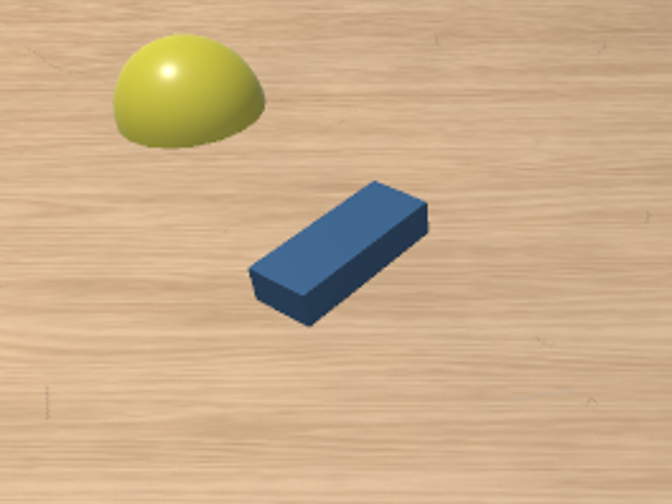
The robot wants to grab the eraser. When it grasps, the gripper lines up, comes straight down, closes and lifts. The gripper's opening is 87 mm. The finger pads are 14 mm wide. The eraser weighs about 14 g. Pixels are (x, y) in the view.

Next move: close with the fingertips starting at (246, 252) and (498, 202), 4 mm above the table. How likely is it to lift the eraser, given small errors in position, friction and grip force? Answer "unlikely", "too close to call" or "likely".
too close to call
